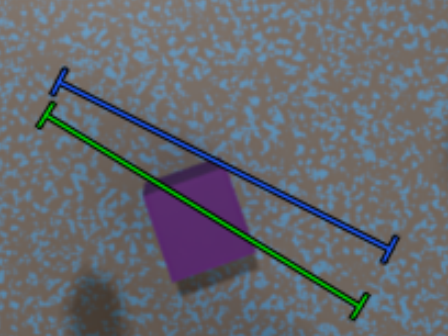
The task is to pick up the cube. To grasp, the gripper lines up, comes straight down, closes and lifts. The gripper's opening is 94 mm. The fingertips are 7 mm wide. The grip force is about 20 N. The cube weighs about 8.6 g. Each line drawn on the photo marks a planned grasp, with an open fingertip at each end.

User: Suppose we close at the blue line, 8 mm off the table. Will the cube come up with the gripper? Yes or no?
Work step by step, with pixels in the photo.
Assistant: Open fingertips: (58, 81) and (389, 249)
Way in: clear.
The fingers overlap it by 13 mm from their tips.
They meet a corner or a slope.
That's too steep for friction to hold.
Answer: No
